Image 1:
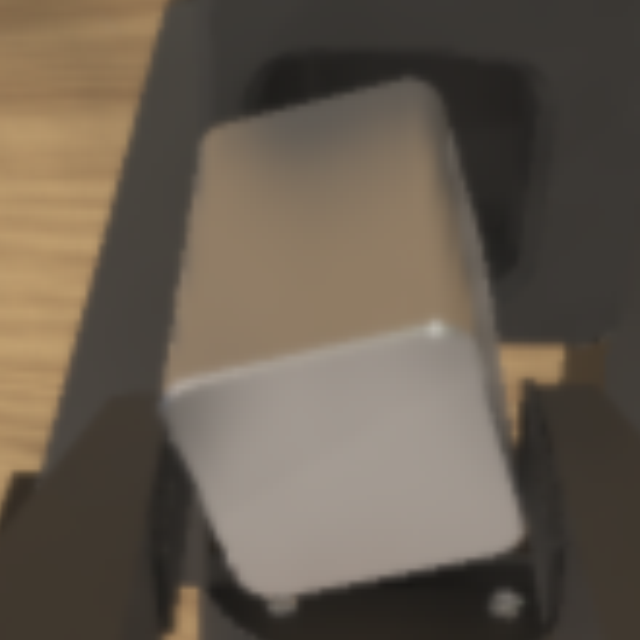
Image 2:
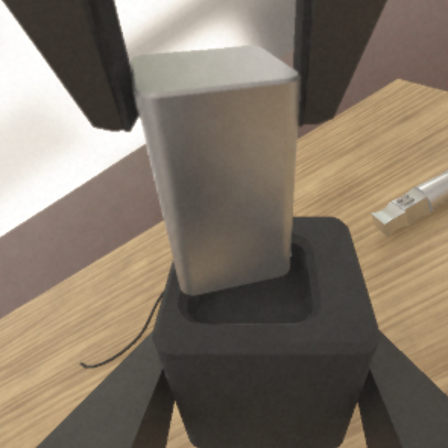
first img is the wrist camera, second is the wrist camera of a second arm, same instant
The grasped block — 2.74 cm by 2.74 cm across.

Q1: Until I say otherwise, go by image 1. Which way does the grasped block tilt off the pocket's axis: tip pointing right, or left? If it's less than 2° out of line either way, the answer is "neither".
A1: neither
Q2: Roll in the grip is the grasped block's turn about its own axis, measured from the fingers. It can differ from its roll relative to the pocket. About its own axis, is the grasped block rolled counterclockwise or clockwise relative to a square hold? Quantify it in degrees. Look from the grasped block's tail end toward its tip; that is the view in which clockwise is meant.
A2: Counterclockwise, 14.3°
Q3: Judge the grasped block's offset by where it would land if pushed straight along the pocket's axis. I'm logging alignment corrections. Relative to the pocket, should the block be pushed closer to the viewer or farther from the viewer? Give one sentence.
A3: It should be pushed farther from the viewer.
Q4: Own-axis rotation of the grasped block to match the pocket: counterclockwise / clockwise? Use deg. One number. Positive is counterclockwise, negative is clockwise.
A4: -17.3
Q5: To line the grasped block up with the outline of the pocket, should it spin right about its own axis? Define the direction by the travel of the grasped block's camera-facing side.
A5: Yes
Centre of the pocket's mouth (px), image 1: (395, 188)
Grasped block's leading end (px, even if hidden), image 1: (345, 203)
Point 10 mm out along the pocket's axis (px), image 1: (399, 235)
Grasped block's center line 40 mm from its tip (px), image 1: (349, 443)
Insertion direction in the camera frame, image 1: [-0.01, -0.55, 0.83]
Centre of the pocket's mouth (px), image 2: (250, 272)
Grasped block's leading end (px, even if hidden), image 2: (227, 252)
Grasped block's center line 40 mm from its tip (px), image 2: (210, 88)
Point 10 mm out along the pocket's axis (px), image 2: (249, 243)
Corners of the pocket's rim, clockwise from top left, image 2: (199, 237), (304, 236), (316, 318), (182, 318)
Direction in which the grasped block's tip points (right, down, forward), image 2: [0.02, 0.73, 0.68]
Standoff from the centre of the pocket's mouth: 6.0 mm
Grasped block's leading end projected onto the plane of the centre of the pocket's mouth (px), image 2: (228, 268)
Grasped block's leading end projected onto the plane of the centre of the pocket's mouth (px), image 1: (344, 175)
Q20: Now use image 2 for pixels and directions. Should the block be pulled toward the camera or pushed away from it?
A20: pulled
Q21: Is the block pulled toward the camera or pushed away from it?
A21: pushed
